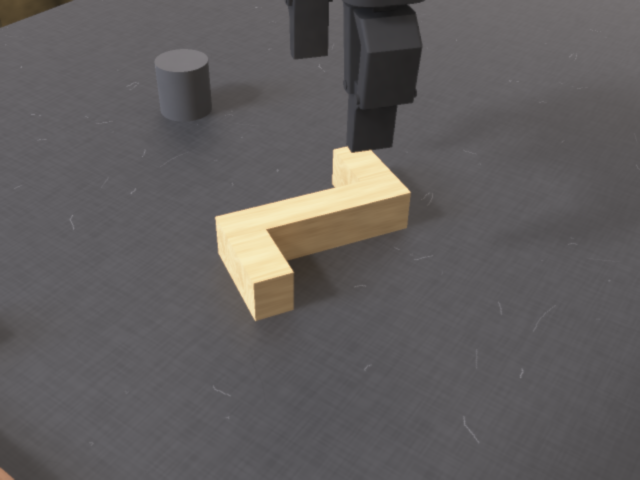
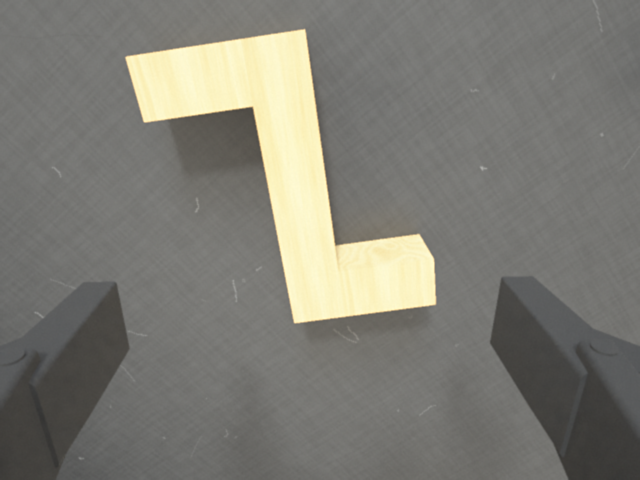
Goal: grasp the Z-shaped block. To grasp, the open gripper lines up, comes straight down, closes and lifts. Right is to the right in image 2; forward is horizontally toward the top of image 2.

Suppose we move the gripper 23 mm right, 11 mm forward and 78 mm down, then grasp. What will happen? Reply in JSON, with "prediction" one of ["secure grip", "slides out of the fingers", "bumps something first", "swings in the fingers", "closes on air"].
{"prediction": "secure grip"}

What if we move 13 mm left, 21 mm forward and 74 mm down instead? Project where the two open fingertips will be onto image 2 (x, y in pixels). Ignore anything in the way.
[152, 168] and [400, 166]
